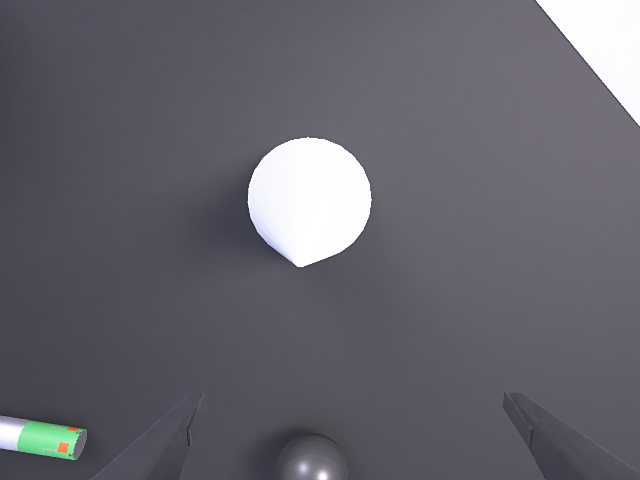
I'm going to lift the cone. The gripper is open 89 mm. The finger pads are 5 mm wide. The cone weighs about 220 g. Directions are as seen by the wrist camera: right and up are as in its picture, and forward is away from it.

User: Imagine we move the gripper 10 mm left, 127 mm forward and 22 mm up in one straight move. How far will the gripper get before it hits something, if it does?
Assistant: All the way

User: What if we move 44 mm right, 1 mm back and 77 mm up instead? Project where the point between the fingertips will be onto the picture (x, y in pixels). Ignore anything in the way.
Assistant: (503, 142)

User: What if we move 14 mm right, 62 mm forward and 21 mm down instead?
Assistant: (376, 397)
